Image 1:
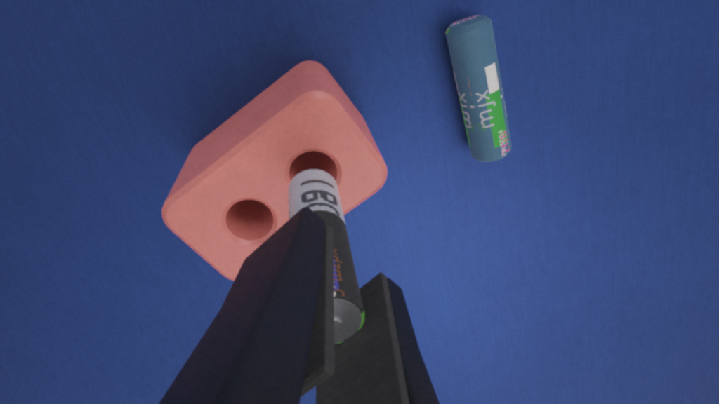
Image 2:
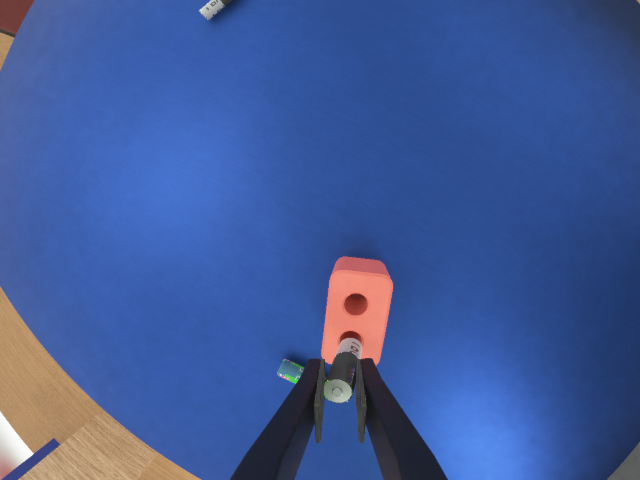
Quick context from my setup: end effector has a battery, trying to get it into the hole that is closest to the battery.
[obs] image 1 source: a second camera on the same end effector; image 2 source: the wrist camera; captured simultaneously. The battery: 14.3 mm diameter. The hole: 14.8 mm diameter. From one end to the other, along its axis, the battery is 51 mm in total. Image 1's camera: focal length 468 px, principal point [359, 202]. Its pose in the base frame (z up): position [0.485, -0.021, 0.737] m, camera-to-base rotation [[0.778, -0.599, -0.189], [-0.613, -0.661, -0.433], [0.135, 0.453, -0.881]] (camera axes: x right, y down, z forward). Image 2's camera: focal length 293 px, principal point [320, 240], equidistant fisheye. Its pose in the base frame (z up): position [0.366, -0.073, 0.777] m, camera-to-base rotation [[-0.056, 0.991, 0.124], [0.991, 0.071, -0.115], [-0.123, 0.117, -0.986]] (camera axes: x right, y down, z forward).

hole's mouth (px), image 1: [313, 175]
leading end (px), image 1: [312, 190]
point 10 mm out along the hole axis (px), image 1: [315, 189]
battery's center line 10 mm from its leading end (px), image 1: [315, 209]
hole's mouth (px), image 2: [350, 342]
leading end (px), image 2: [350, 348]
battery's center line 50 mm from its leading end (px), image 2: [337, 391]
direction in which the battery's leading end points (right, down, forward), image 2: [0.21, -0.05, 0.98]
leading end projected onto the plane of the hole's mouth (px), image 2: [351, 341]
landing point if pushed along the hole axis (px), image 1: [311, 176]
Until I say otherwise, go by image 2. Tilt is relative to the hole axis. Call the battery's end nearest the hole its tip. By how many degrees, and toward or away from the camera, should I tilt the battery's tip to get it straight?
3 degrees, toward the camera.
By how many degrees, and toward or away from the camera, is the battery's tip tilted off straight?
3 degrees, away from the camera.
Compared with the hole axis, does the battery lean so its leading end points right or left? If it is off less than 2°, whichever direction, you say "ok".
right
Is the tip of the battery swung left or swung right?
It's swung right.
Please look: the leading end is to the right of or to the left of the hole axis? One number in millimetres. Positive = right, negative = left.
0.2
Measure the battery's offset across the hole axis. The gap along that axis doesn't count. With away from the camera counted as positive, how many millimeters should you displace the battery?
0.8 mm
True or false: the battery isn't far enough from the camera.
True
